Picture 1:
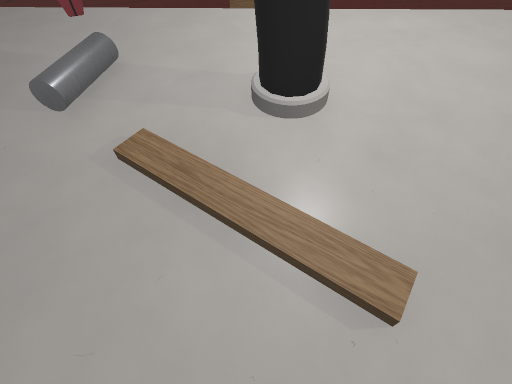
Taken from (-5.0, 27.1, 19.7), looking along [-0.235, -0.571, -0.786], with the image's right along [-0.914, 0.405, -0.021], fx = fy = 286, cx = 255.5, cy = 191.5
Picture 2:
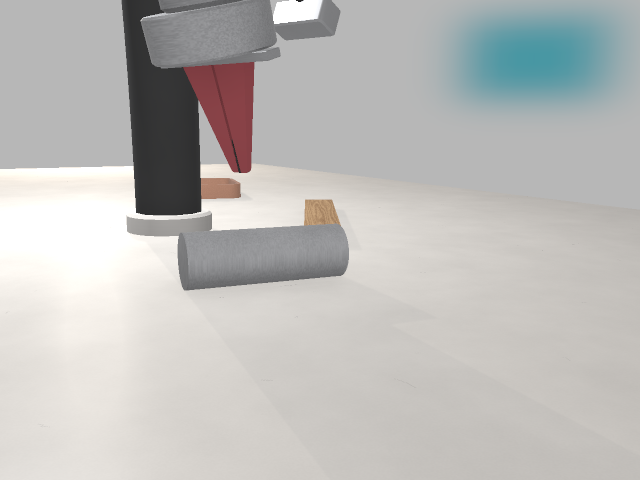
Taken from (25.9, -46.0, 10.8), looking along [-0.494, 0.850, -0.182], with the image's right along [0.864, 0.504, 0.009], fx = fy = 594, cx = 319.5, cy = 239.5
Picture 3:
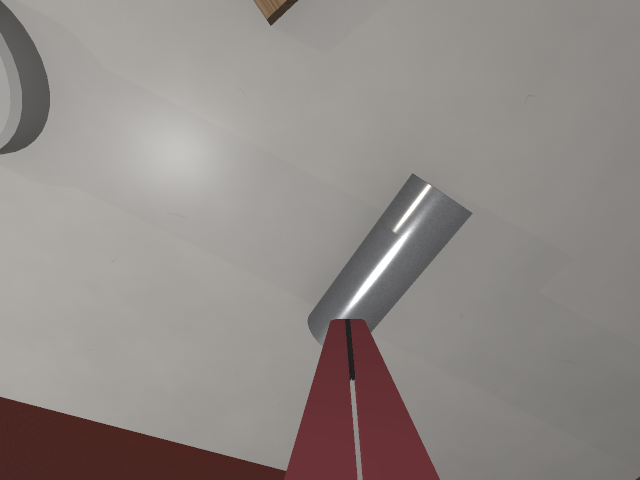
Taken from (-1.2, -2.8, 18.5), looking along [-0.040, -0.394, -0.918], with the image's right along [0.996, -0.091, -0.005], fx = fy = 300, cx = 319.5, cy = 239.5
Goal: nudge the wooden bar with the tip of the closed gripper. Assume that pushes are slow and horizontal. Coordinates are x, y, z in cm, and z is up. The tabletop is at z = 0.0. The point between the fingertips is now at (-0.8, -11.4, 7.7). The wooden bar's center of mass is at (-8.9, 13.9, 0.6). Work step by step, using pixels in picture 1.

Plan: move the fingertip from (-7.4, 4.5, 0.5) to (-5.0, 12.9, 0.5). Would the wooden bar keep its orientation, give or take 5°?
Center of mass: (239, 204)
Path: (190, 140) to (190, 212)
Looking along the push, its line passes 4.0 cm right of the center of mass.
Pushing on the right turns it counterclockwise.
Answer: No
